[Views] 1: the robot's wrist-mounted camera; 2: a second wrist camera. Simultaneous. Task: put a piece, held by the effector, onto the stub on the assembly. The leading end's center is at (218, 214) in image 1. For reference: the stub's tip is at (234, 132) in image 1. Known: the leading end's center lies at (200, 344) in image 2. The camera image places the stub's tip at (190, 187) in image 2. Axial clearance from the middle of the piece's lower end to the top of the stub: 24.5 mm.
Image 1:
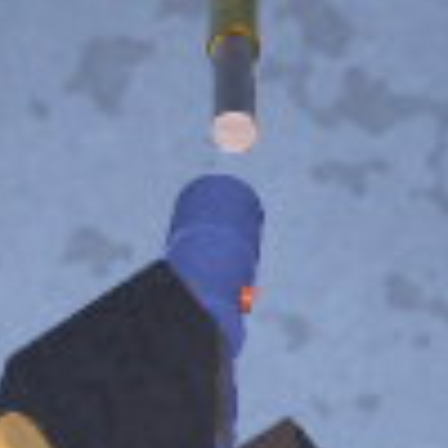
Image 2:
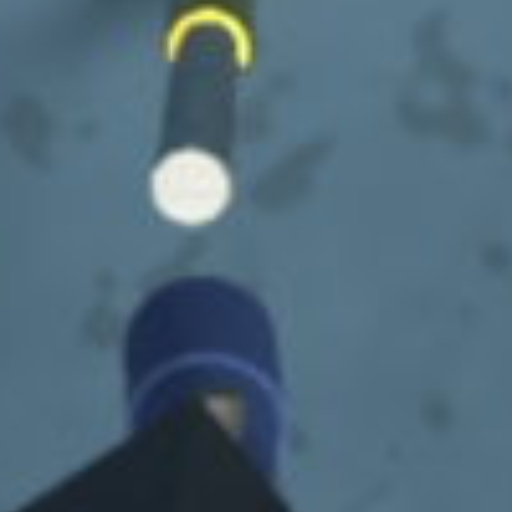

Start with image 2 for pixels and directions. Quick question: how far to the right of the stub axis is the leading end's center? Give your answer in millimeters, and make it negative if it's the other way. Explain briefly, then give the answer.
Leading end at (200, 344), stub at (190, 187)
Gap along the axis ≈ 24.5 mm
Pushed straight on, it lands at (215, 194)
Its miss has a component of 25.7 px to the right
Scale that way ≈ 14.45 px/mm
Offset = 25.7 / 14.45 = 1.8 mm
=> 1.8
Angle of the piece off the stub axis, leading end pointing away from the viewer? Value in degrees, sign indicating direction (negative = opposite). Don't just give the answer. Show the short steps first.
Leading end at (200, 344)
10 mm back along its center line: (205, 414)
If it were straight, that would be at (192, 418)
The difference has a component of 4.9 px toward the viewer
At about 15.56 px/mm, that's 4.9 / 15.56 = 0.3 mm
Its back end leans asin(0.3 / 10) = 2° that way, so its leading end points away from the viewer
=> 2
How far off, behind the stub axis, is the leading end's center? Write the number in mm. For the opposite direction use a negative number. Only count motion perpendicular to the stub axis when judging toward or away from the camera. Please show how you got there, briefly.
Image 2: leading end at (200, 344), stub at (190, 187)
Image 1: leading end at (218, 214), stub at (234, 132)
Let g be the gap along the axis, d the offset away from image 2's camera, and s the offset to the right in image 2
s ≈ 1.8 mm
In image 2 it looks 9.5 mm out along the axis: 0.38 g + 0.93 d - 0.01 s = 9.5
In image 1 it looks 8.4 mm out along the axis: 0.37 g - 0.92 d - 0.12 s = 8.4
Solving: g = 24.2 mm, d = 0.4 mm
=> 0.4
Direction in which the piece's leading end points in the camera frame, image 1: [0.10, -0.36, 0.93]
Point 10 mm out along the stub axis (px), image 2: (183, 243)
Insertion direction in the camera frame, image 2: [0.04, -0.35, 0.94]
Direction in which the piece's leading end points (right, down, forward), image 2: [-0.03, -0.33, 0.94]
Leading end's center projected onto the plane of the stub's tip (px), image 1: (219, 127)
